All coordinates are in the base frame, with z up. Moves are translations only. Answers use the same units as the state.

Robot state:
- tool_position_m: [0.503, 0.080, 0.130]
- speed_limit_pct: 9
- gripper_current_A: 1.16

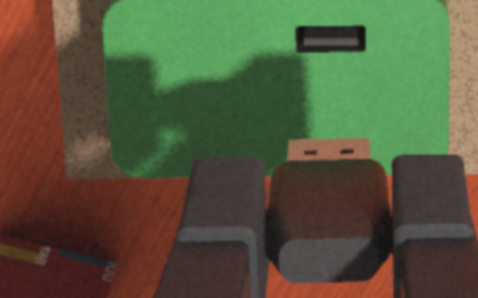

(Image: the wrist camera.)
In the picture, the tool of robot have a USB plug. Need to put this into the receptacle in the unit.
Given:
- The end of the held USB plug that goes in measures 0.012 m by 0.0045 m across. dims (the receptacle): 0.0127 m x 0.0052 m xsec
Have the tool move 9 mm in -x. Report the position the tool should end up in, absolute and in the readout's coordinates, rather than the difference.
[0.494, 0.080, 0.130]
